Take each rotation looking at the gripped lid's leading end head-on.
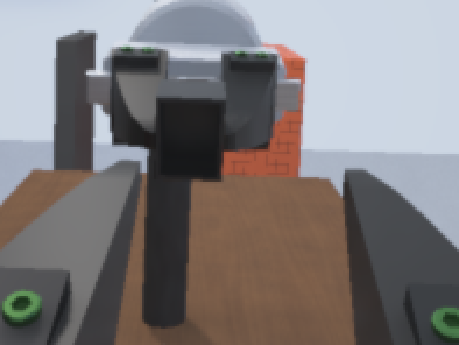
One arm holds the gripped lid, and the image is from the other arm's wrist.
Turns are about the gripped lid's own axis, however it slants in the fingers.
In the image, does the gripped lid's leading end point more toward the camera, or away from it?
Toward
